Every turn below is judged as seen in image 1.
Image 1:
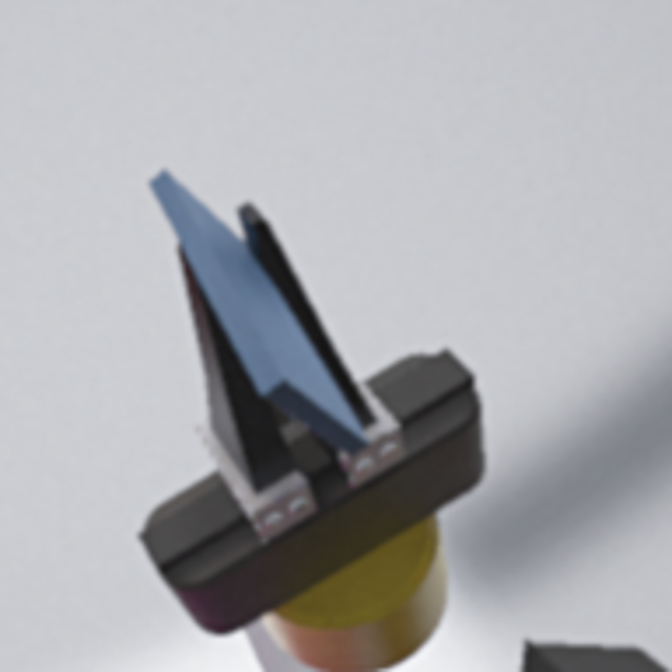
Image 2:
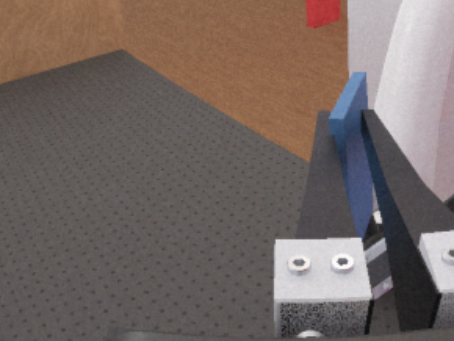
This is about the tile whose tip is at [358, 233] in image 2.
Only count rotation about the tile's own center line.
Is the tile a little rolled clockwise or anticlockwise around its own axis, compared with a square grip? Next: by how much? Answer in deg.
19.9 degrees anticlockwise
